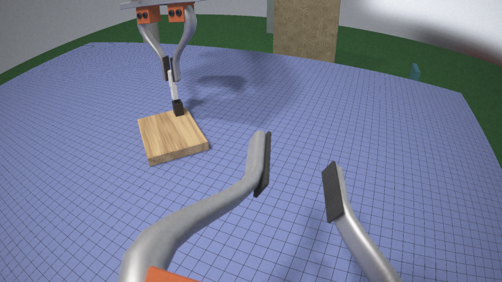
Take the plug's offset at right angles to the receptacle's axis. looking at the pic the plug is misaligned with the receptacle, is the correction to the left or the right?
to the right
